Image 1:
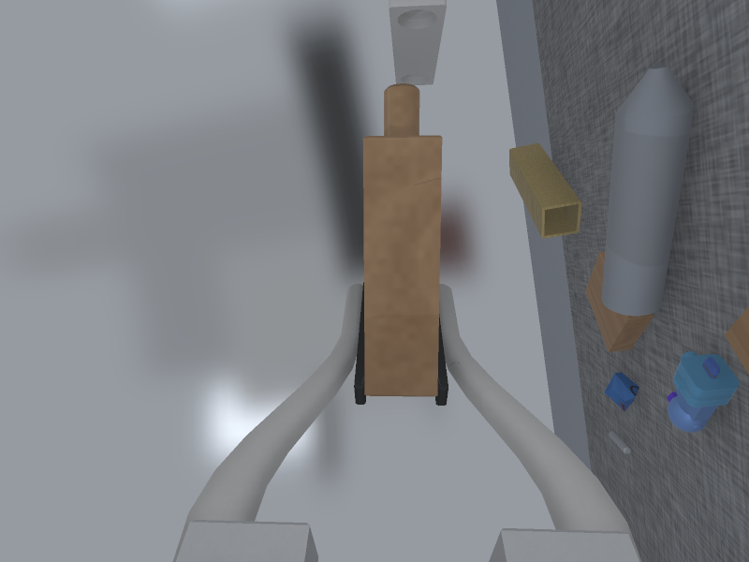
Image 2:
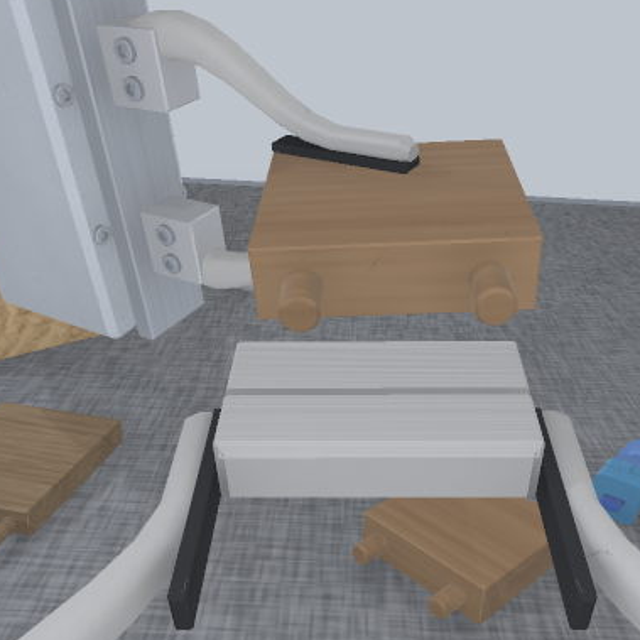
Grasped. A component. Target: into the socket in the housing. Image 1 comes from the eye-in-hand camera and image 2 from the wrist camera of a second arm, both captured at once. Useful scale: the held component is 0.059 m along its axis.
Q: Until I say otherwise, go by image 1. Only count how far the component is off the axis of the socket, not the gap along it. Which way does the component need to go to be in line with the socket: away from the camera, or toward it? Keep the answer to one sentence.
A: It needs to go toward the camera.
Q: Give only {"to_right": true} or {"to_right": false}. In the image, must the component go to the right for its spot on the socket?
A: {"to_right": true}
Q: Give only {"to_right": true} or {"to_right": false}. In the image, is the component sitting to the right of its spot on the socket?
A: {"to_right": false}
